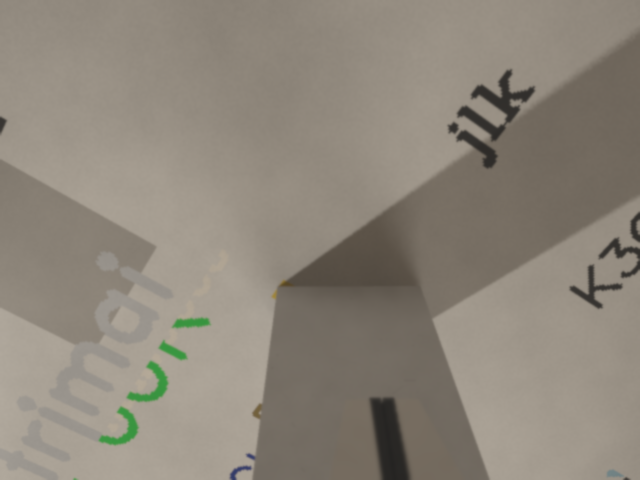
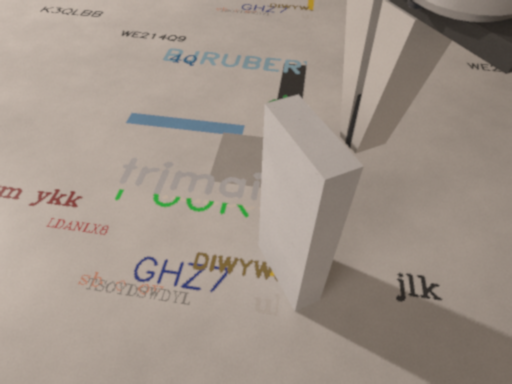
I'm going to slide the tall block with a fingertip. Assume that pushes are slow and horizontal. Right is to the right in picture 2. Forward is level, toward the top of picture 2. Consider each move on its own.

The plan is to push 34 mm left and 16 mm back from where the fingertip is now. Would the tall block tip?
Yes

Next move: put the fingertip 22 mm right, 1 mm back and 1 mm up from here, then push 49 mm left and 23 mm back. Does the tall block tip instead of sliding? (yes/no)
yes
